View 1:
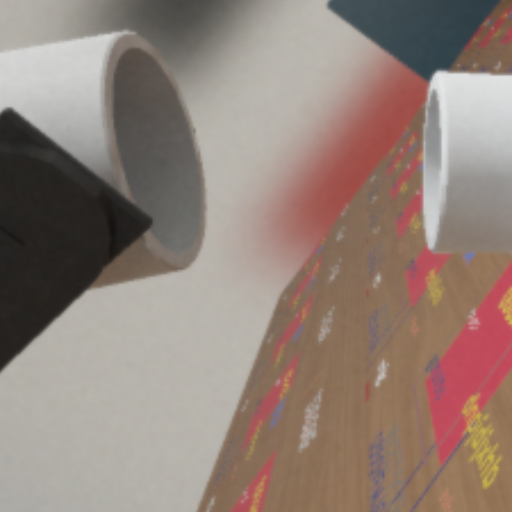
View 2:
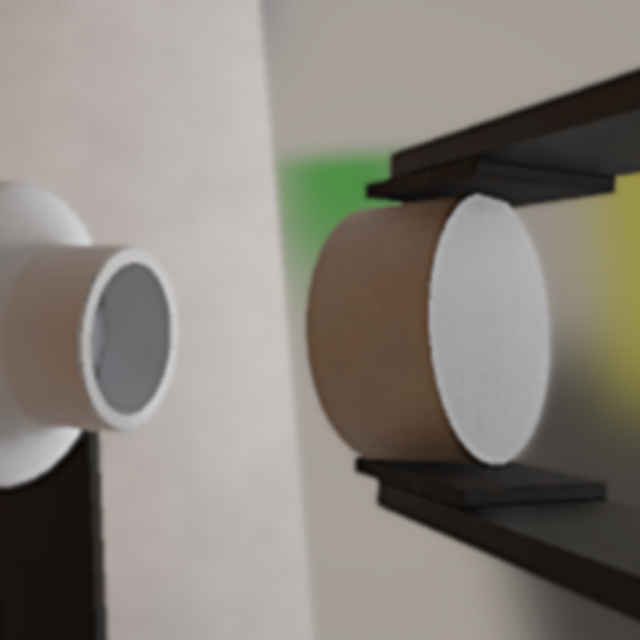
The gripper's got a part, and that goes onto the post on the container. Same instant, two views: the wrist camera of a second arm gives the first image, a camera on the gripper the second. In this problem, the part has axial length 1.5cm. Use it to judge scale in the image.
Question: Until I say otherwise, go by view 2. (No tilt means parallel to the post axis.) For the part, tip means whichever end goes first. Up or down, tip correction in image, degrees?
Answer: Up 4°
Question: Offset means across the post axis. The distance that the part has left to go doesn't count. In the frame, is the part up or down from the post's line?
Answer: It's up from the line in the frame.
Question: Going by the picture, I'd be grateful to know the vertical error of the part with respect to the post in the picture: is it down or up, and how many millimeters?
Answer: Up, 2 mm
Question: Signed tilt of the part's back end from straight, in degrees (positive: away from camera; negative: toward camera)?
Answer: -15°
